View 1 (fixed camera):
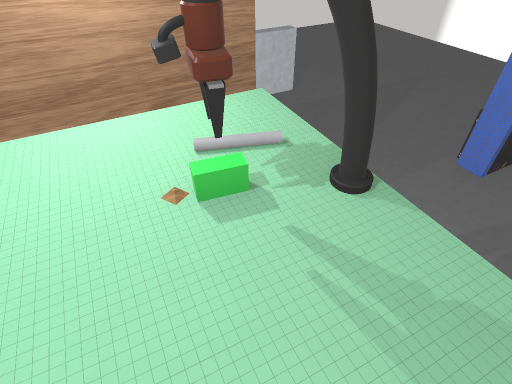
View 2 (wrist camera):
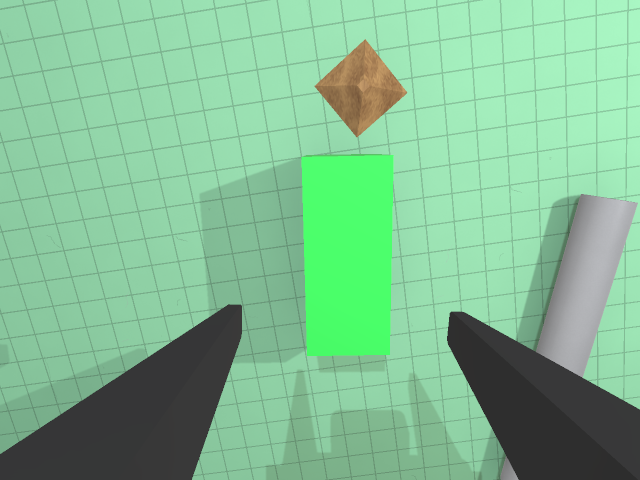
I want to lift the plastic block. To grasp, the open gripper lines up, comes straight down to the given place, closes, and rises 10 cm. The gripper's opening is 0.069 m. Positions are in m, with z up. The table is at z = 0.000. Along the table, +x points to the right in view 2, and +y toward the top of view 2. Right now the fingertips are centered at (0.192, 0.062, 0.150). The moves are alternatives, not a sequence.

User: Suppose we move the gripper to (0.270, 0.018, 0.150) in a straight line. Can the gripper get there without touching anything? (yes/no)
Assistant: yes

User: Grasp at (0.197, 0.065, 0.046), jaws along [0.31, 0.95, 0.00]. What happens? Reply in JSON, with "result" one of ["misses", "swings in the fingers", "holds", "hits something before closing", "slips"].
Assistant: {"result": "hits something before closing"}

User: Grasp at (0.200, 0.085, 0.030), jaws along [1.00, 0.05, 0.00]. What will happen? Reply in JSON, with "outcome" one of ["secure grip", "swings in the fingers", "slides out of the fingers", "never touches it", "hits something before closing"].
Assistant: {"outcome": "secure grip"}

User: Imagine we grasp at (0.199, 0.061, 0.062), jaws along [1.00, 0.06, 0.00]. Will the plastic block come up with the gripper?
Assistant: Yes

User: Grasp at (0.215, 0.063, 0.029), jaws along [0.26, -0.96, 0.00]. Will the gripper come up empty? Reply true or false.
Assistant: true

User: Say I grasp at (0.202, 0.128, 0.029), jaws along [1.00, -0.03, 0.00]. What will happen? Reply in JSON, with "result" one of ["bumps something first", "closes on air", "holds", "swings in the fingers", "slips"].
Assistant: {"result": "closes on air"}

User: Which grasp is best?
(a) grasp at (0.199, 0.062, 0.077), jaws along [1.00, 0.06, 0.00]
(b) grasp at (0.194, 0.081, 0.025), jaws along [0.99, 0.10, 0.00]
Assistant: (b)
